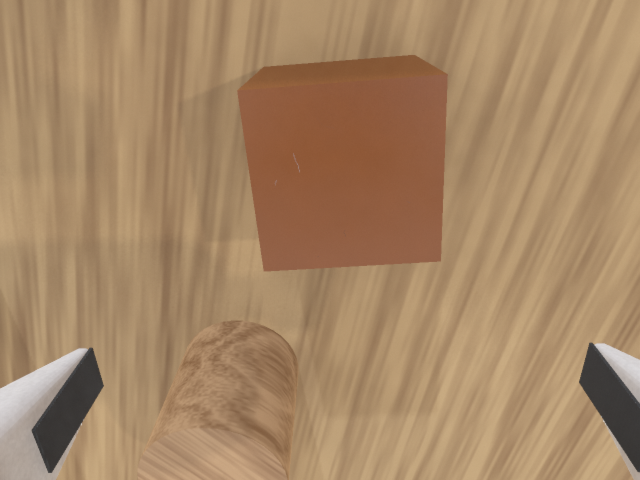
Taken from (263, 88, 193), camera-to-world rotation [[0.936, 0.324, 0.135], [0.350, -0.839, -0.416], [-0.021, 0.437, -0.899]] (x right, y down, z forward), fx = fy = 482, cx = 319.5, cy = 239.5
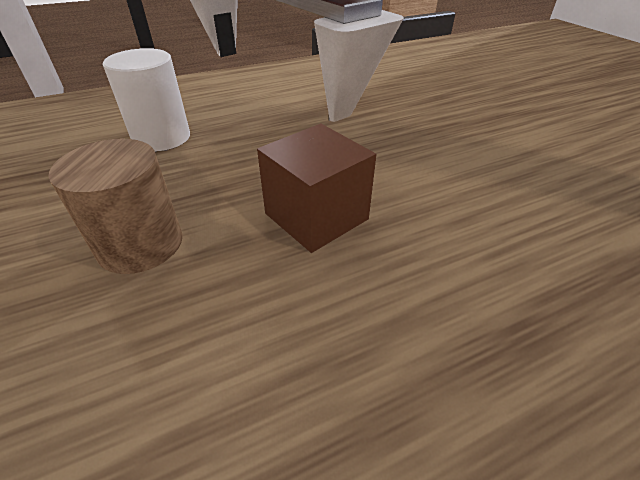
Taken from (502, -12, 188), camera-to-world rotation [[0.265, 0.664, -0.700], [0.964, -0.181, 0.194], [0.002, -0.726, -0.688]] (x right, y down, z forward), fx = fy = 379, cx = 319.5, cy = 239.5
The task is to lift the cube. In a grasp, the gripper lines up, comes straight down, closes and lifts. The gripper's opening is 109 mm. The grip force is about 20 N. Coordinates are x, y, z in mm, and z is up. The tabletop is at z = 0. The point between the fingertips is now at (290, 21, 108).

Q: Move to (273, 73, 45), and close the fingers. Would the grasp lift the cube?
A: Yes.

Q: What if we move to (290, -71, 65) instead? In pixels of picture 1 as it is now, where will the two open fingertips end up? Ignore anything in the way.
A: (108, 466) and (390, 466)

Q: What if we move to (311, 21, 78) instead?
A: (214, 318) and (598, 313)

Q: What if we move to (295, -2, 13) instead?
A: (196, 259) and (454, 255)

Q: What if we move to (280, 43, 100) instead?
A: (84, 258) and (585, 250)

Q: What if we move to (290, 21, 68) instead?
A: (156, 277) and (519, 272)
